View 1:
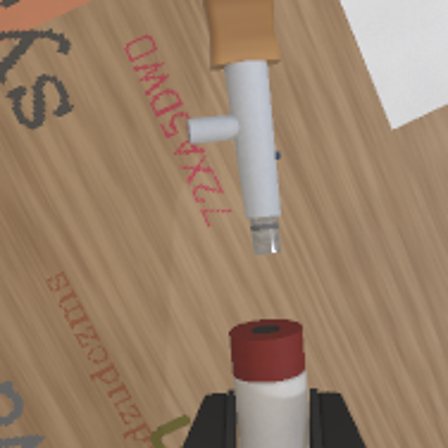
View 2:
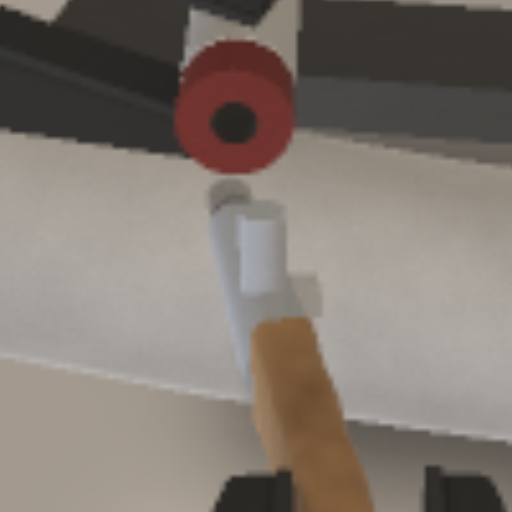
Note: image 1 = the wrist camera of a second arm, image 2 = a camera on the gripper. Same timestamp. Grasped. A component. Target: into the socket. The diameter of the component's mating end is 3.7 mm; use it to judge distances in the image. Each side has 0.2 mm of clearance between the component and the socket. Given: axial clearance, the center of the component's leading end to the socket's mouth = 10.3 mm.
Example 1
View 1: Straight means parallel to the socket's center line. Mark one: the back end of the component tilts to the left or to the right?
left
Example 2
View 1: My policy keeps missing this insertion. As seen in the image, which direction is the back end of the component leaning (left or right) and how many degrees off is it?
Left, 2.0 degrees
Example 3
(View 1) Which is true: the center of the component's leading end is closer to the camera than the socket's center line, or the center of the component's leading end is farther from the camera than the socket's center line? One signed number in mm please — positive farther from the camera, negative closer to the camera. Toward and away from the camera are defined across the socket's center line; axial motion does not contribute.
0
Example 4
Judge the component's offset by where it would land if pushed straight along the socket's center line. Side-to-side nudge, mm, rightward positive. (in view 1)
-1 mm
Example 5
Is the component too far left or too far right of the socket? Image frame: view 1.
right
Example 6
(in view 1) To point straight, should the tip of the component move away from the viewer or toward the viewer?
away
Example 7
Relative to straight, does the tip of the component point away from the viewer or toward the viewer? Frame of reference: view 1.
toward
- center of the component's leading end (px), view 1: [267, 253]
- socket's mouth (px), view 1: [265, 329]
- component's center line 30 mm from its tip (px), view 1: [241, 30]
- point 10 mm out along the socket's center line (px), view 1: [259, 256]
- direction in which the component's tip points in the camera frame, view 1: [0.12, 0.99, -0.03]
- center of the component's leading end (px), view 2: [228, 196]
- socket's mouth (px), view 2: [234, 123]
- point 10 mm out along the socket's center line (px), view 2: [228, 182]
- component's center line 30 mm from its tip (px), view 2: [296, 412]
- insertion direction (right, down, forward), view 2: [-0.01, -0.46, 0.89]
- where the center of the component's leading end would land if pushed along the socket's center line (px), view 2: [234, 135]
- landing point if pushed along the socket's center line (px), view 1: [273, 328]
